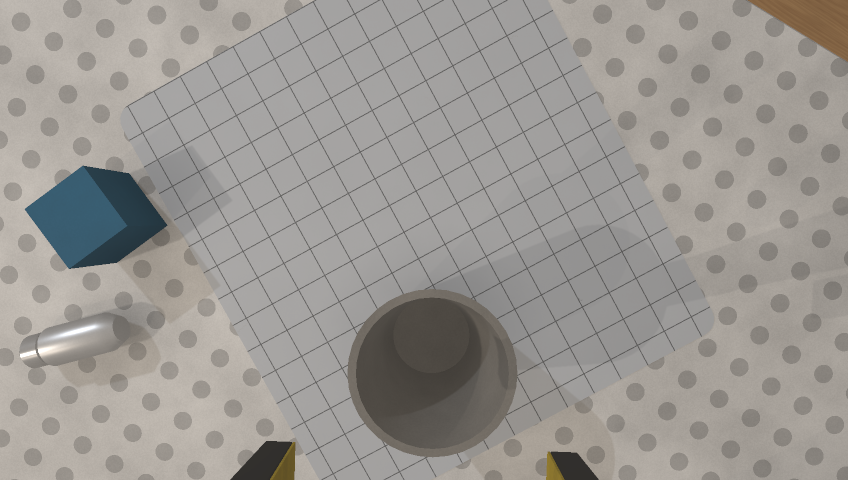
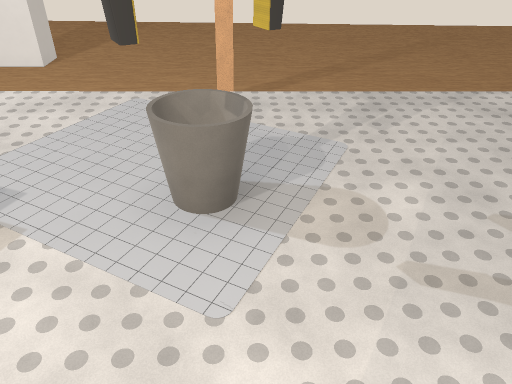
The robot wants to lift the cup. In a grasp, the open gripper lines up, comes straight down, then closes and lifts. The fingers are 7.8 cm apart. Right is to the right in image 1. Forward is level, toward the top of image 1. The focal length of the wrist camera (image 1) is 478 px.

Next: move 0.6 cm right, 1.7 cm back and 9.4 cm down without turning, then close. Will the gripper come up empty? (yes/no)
yes
